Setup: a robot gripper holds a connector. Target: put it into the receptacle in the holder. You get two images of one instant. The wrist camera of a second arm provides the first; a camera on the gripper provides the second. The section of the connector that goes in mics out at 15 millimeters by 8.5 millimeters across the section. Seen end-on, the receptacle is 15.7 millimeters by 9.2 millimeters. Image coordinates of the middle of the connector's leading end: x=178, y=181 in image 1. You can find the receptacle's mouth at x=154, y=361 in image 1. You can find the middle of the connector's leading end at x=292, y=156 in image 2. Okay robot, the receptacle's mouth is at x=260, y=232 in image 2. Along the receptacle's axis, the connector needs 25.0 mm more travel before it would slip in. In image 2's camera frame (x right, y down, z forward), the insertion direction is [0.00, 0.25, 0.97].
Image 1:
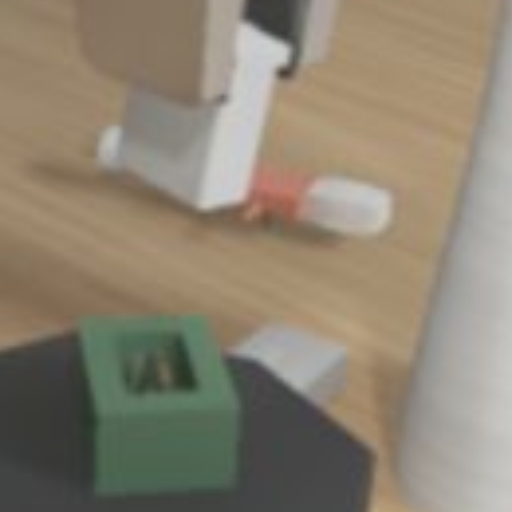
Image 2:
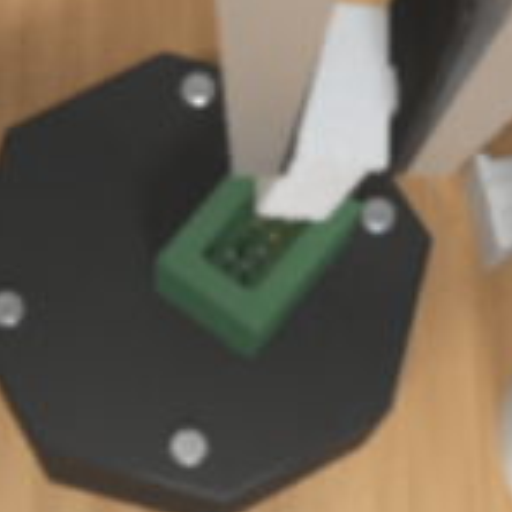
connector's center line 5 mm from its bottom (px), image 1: x=187, y=143
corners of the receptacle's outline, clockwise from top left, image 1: x=110, y=333, x=181, y=330, x=201, y=391, x=126, y=395
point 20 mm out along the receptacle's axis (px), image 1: x=161, y=217
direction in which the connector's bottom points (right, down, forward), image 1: [-0.23, 0.91, 0.34]
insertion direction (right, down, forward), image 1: [-0.08, 0.92, 0.39]
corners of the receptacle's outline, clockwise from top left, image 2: x=267, y=172, x=321, y=210, x=252, y=294, x=197, y=254
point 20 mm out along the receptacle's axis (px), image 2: x=277, y=164
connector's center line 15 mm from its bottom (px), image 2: x=329, y=102
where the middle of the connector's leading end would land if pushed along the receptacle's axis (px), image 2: x=268, y=242
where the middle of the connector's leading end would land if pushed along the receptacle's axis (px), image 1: x=169, y=362

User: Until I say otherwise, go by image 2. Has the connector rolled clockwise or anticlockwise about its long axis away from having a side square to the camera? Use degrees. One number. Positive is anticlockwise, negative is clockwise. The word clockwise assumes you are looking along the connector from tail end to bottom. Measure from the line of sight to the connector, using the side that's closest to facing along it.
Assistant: 31

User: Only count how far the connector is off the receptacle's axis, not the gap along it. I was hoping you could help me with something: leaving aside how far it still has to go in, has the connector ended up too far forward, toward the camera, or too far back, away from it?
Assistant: forward

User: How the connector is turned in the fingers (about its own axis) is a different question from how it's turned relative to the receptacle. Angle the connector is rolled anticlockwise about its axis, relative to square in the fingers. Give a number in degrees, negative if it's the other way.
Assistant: -2

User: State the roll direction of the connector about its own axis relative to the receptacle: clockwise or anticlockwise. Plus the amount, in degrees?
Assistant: anticlockwise, 37 degrees

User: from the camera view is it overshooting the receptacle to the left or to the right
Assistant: to the right

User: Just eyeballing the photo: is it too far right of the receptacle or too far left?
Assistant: It's too far right.
